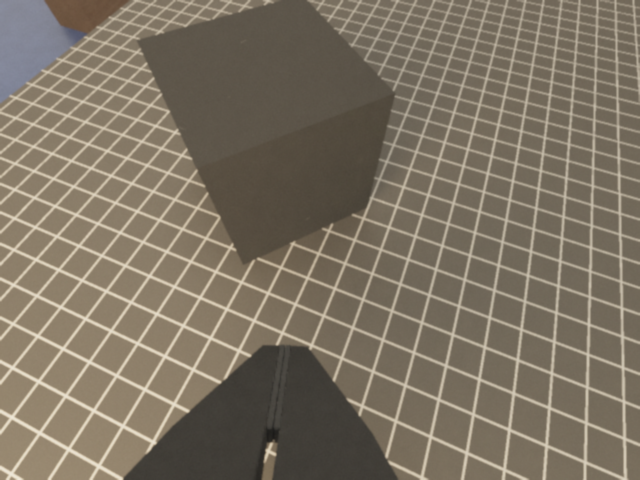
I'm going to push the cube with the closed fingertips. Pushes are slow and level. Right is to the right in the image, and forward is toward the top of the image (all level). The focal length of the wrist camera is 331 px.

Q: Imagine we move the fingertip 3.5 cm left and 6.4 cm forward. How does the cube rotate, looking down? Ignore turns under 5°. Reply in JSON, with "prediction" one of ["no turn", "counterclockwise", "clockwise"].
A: {"prediction": "clockwise"}

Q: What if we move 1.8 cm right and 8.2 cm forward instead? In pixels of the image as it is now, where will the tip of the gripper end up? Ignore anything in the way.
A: [337, 149]

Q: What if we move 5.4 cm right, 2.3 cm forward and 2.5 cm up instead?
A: [479, 248]

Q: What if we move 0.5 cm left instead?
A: [270, 351]
